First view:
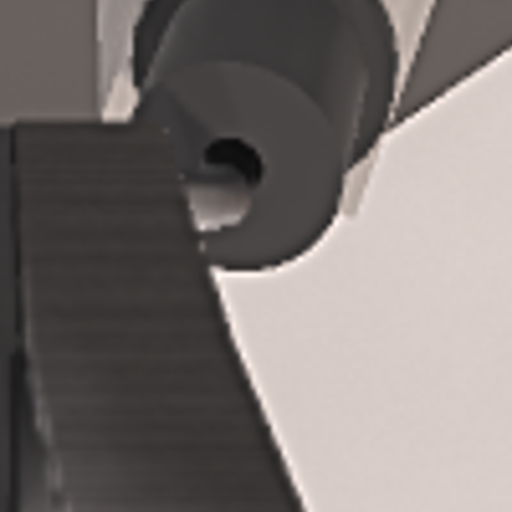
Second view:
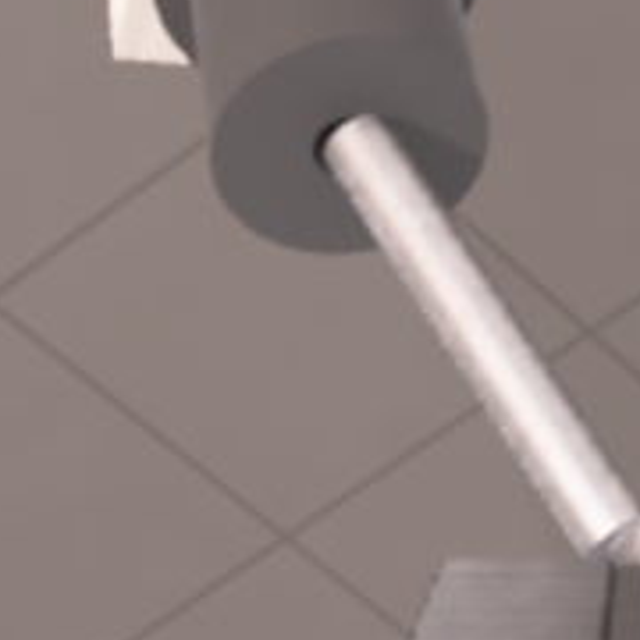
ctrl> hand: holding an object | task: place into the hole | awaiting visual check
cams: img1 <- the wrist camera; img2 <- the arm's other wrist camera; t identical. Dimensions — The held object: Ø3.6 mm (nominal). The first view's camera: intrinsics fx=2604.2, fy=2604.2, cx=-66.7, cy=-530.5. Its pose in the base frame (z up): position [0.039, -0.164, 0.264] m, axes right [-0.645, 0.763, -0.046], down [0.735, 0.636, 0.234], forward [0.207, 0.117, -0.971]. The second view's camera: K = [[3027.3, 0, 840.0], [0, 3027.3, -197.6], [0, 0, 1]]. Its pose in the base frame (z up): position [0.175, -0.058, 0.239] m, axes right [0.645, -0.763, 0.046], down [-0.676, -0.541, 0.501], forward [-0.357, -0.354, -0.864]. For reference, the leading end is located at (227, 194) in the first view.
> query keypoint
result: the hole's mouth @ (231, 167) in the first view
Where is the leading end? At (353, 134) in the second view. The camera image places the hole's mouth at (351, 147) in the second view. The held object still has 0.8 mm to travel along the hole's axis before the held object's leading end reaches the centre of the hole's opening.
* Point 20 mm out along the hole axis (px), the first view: (183, 321)
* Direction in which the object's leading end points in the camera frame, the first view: [0.56, 0.16, 0.82]
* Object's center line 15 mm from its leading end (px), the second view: (503, 364)
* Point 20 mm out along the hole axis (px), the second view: (401, 425)
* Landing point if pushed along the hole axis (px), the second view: (351, 124)
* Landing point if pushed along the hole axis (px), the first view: (229, 188)
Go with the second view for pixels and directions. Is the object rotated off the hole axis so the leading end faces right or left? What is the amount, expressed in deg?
20° left
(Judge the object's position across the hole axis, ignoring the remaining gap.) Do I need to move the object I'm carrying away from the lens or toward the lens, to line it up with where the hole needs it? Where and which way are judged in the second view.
I need to move it away from the lens.
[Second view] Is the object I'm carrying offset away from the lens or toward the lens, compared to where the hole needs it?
It's offset toward the lens.
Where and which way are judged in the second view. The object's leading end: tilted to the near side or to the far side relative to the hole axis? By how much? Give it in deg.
19° to the near side
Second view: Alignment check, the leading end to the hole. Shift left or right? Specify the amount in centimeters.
0.02 cm left
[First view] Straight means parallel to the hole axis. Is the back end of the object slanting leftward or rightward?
It slants leftward.
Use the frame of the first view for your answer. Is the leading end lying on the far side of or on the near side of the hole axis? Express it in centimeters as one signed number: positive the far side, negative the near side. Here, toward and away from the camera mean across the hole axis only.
+0.14
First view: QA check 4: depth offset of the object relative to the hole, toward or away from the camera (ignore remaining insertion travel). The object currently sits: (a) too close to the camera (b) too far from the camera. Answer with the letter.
b
